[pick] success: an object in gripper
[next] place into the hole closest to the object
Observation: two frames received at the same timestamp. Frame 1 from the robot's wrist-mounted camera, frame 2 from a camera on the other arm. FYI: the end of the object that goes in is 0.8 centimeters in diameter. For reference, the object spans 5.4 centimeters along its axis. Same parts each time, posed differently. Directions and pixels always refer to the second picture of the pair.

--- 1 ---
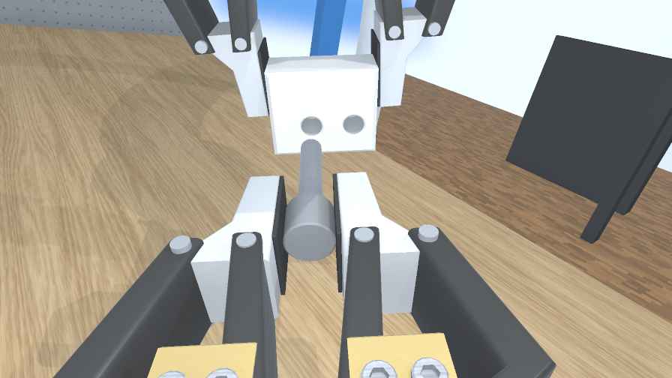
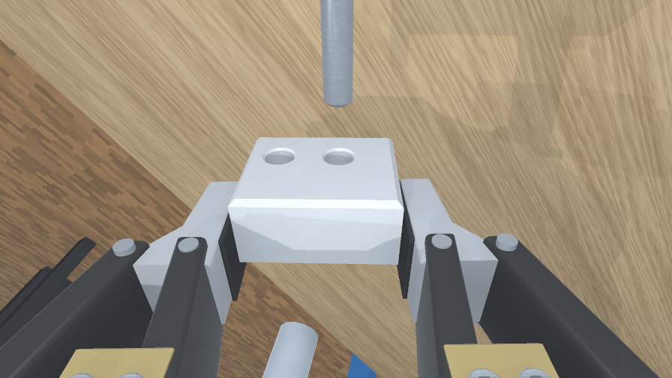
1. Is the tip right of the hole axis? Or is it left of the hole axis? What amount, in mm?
0.0 mm

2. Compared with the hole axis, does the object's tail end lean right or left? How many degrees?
0°

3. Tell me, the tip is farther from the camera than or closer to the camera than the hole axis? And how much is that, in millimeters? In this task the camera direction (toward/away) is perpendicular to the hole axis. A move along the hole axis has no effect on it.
0.0 mm

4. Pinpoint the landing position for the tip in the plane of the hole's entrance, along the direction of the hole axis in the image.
(338, 156)

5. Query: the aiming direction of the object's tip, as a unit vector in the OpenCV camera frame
[0.01, 0.82, 0.57]

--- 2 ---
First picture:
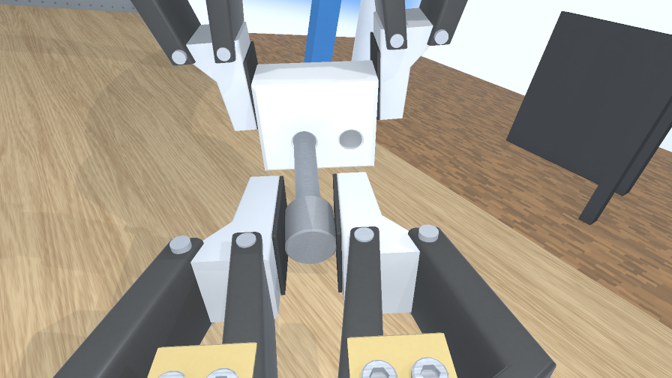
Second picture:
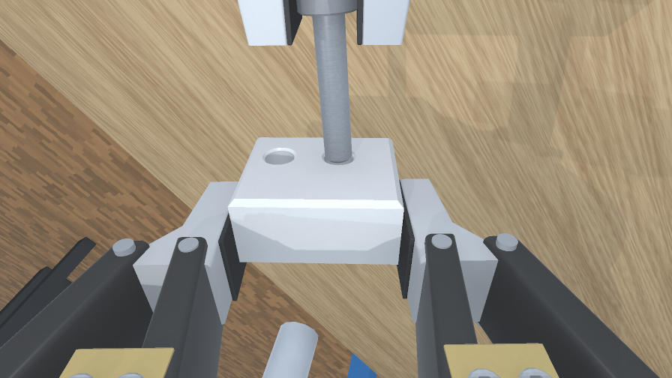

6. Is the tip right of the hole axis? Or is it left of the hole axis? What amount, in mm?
0.0 mm

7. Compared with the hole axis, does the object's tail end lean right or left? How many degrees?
left, 3°

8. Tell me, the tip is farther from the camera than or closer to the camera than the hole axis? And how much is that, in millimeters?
closer, 1.8 mm

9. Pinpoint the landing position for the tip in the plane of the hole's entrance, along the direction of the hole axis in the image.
(338, 159)

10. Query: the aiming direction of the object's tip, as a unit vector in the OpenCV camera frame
[0.07, 0.84, 0.53]

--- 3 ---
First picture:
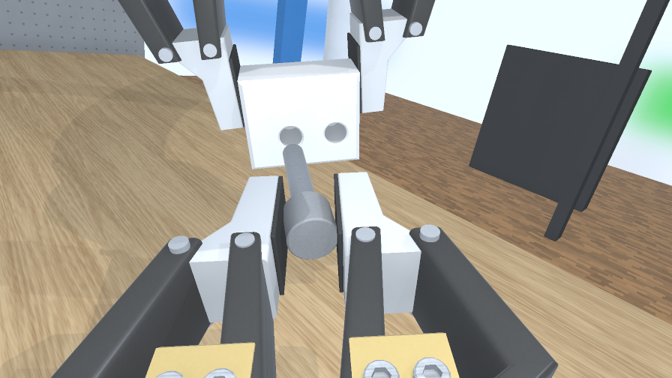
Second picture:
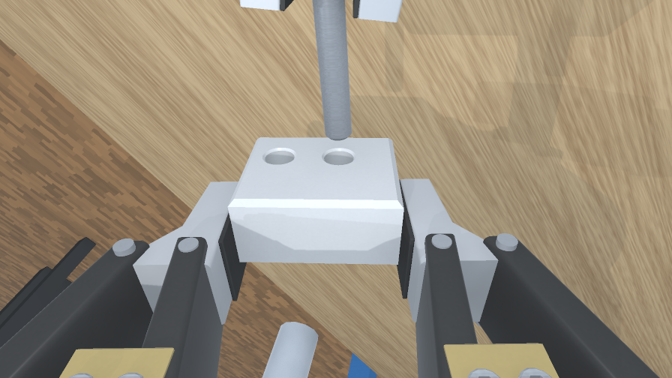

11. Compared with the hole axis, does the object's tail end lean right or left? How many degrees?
left, 3°

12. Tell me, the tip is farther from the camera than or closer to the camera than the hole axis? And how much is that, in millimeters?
farther, 3.8 mm

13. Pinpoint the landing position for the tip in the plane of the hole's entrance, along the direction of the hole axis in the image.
(338, 150)

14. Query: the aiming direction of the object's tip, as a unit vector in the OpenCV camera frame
[0.07, 0.81, 0.58]
